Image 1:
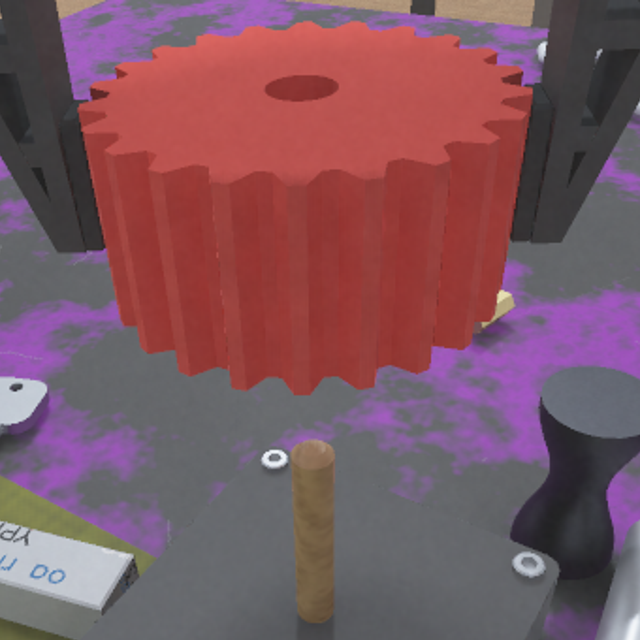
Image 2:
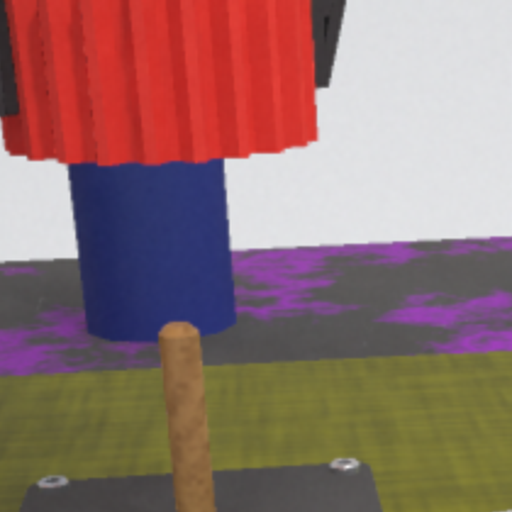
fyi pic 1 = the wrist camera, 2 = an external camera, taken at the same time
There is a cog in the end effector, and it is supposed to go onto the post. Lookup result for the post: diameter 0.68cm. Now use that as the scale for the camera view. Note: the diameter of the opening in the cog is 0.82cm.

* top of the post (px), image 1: (312, 447)
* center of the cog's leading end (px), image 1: (305, 276)
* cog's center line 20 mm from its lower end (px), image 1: (302, 121)
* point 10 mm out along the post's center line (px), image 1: (311, 396)
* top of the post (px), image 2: (177, 324)
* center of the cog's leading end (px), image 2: (164, 142)
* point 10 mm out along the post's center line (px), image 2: (172, 265)
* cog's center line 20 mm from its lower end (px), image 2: (151, 9)
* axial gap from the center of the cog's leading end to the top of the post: 29.6 mm
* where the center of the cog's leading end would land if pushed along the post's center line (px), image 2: (181, 324)
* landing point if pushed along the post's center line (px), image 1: (309, 445)
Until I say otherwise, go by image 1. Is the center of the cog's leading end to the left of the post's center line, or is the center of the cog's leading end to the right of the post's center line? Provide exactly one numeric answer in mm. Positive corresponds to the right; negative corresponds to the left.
-0.5
